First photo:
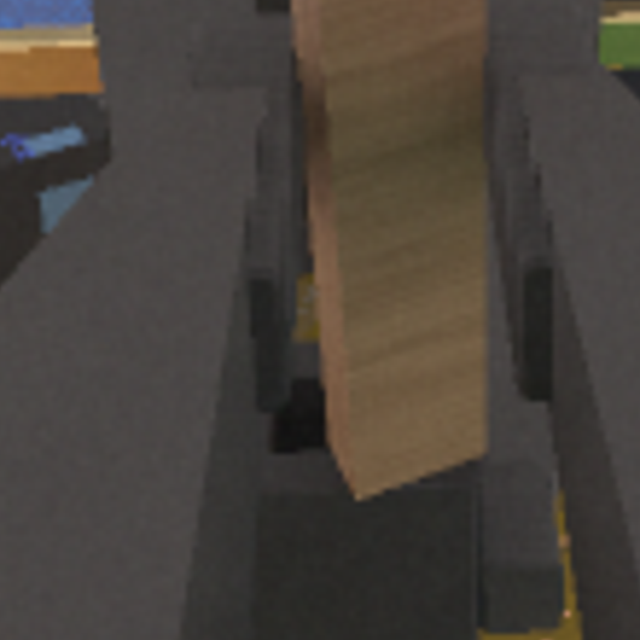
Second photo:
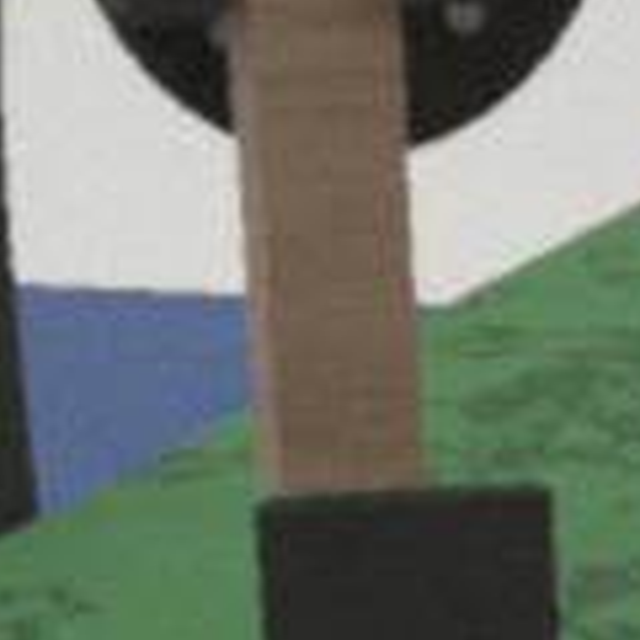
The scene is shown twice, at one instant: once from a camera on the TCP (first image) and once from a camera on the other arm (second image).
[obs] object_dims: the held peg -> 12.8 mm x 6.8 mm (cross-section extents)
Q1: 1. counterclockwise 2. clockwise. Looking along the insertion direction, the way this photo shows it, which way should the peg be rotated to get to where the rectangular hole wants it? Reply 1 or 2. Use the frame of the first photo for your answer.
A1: 2
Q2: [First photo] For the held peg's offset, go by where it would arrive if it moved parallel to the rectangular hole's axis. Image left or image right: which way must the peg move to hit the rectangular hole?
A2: Image left
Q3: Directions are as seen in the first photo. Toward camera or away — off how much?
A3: 5.0 mm toward the camera.
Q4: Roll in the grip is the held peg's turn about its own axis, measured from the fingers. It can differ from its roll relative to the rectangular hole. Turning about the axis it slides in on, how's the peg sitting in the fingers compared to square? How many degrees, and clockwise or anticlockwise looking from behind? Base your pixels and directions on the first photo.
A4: 20.6 degrees anticlockwise
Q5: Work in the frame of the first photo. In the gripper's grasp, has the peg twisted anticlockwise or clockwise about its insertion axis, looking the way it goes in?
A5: Anticlockwise
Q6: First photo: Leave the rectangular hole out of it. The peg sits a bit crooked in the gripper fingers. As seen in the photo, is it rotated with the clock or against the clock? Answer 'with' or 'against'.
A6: against
